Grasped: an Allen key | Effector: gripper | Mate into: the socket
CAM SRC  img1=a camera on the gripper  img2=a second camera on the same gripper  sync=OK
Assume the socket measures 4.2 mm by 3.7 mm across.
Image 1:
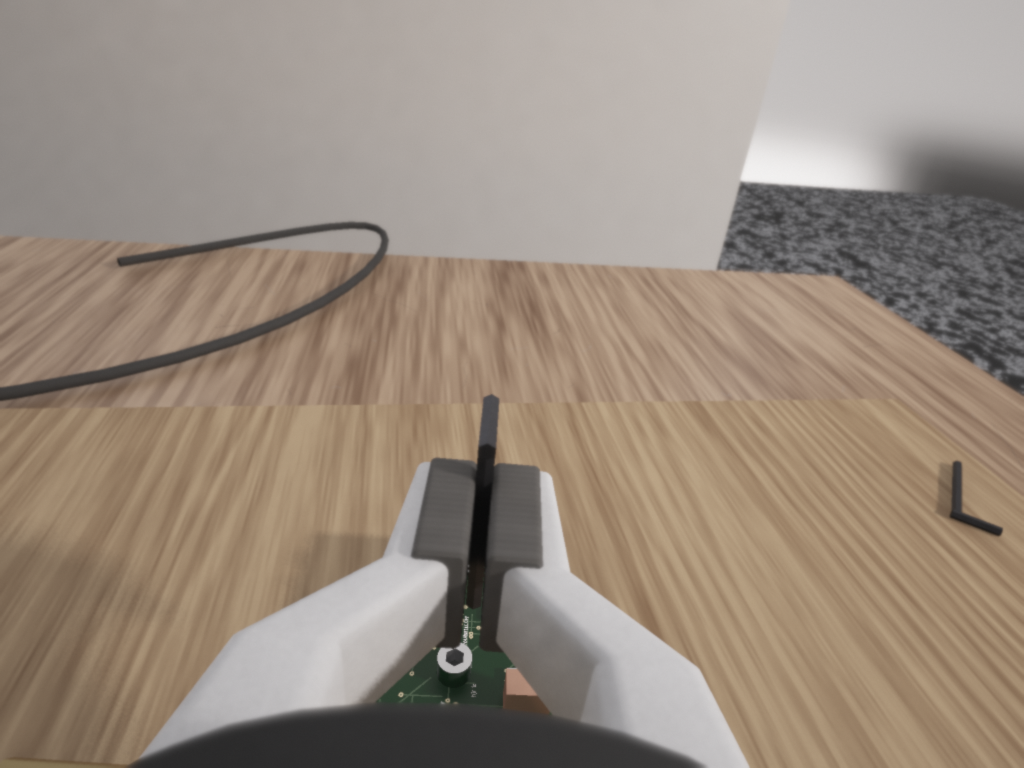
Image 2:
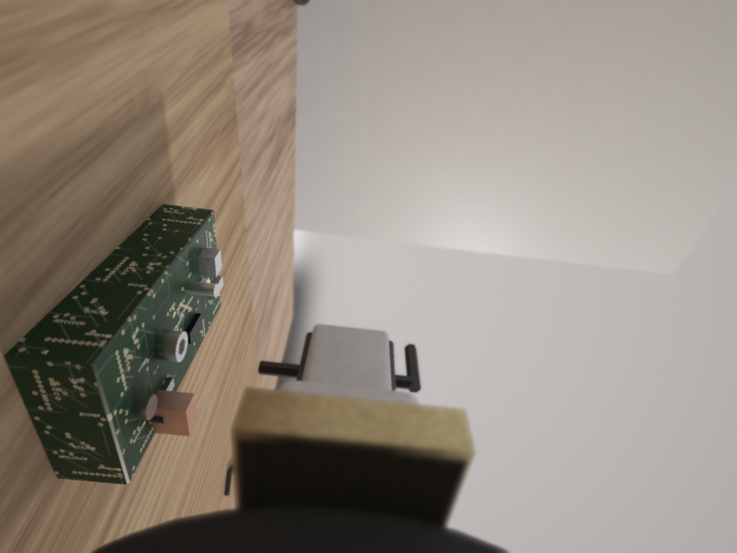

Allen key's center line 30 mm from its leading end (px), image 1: (484, 481)
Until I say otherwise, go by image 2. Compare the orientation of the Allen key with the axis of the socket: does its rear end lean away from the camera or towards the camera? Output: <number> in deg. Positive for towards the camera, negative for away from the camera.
0
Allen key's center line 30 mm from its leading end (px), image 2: (383, 380)
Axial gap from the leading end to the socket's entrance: 18.5 mm
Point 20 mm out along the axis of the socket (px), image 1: (459, 591)
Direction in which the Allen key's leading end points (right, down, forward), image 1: [-0.09, 0.86, 0.51]
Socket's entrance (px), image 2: (181, 346)
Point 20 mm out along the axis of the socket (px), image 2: (267, 355)
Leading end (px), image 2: (259, 367)
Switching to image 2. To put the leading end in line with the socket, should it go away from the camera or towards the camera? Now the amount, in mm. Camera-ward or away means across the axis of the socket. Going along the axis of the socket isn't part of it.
Towards, 1.1 mm
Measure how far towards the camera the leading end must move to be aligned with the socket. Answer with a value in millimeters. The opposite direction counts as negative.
1.1
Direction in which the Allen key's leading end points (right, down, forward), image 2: [-0.99, -0.11, -0.05]
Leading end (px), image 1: (473, 603)
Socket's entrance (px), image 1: (454, 657)
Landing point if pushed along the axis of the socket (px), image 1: (468, 663)
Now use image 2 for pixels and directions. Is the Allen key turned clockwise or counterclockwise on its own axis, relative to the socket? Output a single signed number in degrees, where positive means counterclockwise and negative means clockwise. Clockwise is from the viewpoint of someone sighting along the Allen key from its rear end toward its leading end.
-2
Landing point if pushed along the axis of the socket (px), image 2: (181, 359)
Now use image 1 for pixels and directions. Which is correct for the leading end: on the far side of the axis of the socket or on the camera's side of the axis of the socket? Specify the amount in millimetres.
Camera's side, 1.2 mm
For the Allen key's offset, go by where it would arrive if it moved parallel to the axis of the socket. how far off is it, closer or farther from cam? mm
closer, 1.2 mm
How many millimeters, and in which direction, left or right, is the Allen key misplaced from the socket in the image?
2.9 mm, right
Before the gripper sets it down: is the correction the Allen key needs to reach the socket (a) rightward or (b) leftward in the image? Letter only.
b
